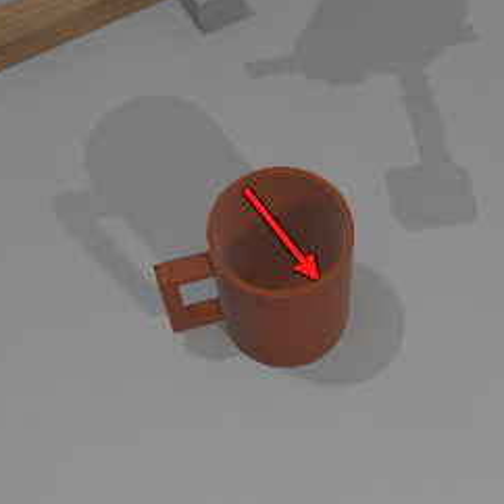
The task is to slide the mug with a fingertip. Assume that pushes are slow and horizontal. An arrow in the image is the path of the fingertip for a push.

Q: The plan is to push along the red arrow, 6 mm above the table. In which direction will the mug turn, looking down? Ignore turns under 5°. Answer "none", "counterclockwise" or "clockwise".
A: clockwise
